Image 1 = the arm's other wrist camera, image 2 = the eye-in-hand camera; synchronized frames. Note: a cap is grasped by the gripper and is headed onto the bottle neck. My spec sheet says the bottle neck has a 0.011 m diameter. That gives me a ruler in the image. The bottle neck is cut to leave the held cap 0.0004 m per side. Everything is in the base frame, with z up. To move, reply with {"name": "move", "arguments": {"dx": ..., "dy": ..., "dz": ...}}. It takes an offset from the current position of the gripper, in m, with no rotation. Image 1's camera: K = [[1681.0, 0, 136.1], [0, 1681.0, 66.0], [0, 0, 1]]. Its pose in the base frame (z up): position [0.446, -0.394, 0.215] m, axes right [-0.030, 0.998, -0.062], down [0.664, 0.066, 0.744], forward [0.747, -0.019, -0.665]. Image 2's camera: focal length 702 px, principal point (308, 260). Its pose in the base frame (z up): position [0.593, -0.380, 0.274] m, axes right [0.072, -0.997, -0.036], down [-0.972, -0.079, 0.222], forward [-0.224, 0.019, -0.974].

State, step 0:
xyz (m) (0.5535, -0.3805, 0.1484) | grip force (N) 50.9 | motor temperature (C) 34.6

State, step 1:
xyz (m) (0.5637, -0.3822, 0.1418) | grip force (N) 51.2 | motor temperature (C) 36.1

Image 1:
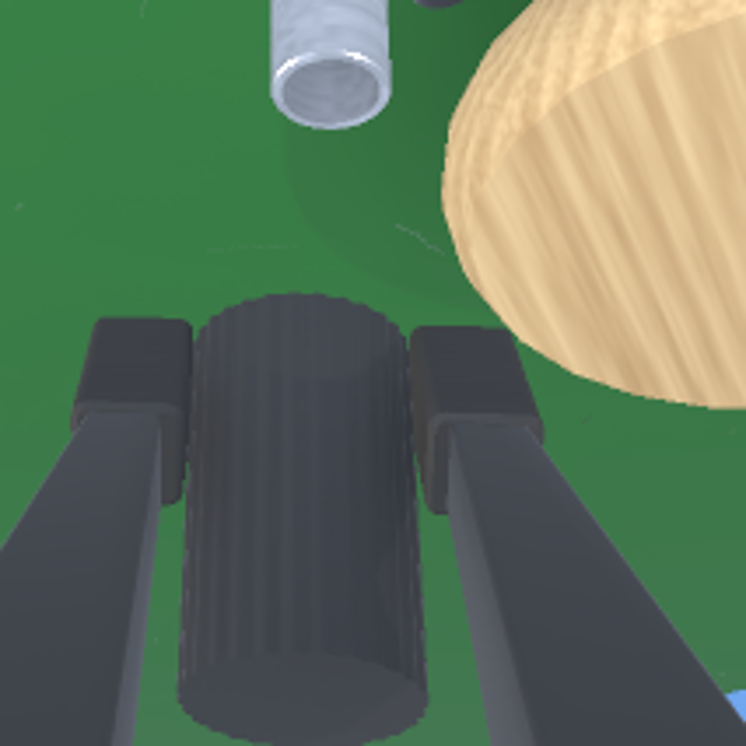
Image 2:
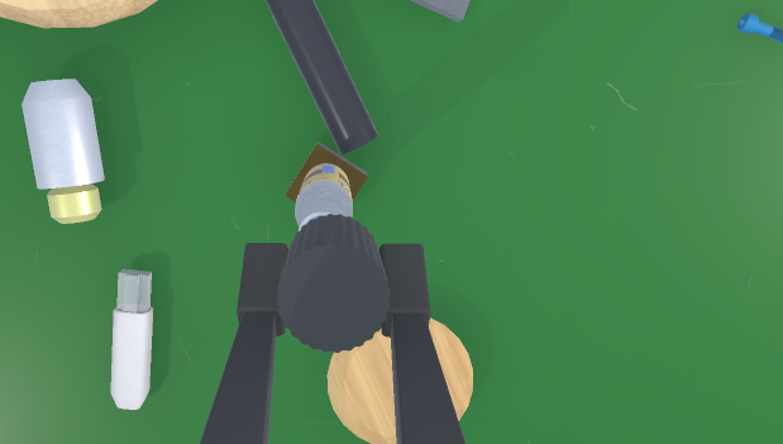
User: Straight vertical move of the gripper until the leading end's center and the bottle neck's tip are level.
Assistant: {"name": "move", "arguments": {"dx": 0.0000, "dy": 0.0000, "dz": -0.0276}}
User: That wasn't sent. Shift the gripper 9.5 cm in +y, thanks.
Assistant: {"name": "move", "arguments": {"dx": 0.0000, "dy": 0.0950, "dz": 0.0000}}
